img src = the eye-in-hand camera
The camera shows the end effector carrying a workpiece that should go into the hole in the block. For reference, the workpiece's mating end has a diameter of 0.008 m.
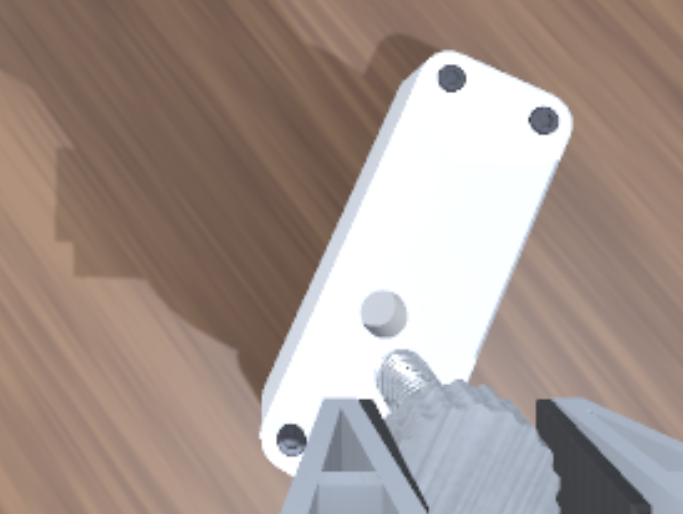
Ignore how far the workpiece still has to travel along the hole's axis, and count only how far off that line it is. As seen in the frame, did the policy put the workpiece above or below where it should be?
Below
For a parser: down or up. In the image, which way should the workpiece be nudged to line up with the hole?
up
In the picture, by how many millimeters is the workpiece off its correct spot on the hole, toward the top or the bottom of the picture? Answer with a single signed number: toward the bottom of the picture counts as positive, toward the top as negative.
+4.1 mm
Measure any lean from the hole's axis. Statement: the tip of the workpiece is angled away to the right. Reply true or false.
false
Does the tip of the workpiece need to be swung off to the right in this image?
Yes.
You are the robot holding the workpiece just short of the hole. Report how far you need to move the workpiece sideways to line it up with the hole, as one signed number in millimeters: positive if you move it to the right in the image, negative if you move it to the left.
+2.1 mm
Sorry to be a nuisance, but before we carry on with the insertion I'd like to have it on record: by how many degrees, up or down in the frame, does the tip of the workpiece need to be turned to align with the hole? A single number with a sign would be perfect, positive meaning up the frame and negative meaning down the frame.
-13°
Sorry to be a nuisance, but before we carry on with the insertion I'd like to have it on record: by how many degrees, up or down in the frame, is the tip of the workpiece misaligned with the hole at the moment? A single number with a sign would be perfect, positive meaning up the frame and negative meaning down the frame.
+13°
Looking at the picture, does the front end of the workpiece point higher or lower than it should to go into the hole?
higher
